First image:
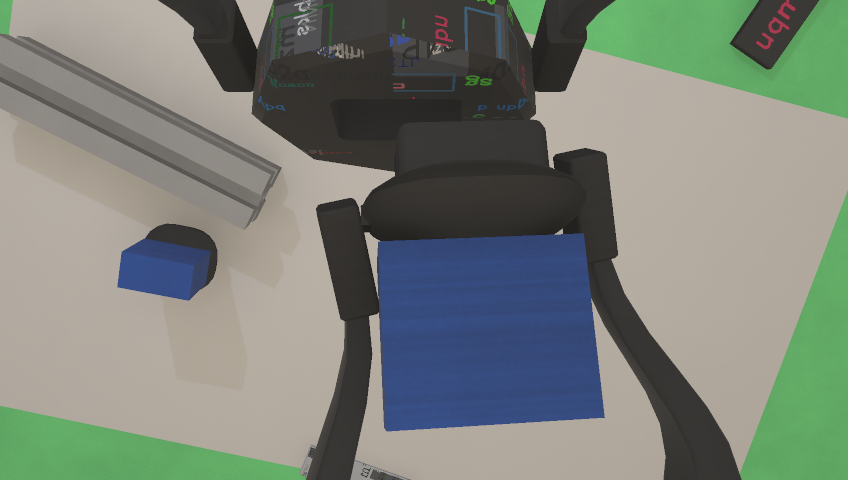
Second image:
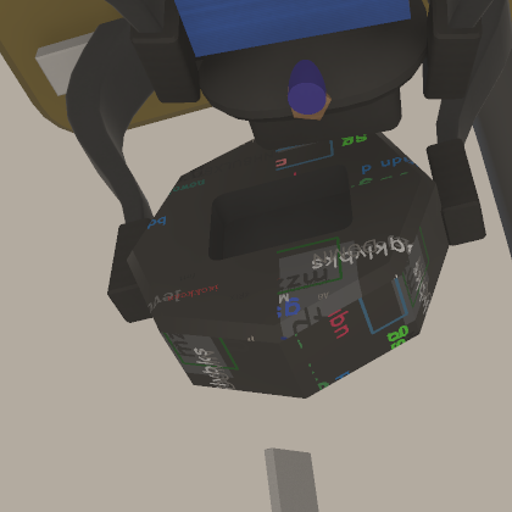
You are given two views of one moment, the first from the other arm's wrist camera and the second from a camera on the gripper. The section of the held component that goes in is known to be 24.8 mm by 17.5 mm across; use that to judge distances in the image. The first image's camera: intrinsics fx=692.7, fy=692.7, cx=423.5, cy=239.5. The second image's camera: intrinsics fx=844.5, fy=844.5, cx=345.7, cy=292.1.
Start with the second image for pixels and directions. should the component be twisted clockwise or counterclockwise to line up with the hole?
counterclockwise

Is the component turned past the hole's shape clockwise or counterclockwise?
clockwise

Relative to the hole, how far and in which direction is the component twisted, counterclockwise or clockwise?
It's twisted 4° clockwise.

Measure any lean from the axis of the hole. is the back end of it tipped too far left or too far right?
right

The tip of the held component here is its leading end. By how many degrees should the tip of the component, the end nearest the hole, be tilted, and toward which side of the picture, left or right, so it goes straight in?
3° to the right

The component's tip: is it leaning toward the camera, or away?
away

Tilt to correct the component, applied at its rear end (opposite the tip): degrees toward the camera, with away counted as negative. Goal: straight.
-4°

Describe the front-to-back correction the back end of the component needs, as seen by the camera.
Leaning away from the camera

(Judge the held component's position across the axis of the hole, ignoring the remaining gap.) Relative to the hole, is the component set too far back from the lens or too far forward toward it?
Too far back from the lens, 9.4 mm.

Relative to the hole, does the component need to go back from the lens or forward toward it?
Forward toward the lens, 9.4 mm.

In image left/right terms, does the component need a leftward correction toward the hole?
Yes

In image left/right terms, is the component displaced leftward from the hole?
No

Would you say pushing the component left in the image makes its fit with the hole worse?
No
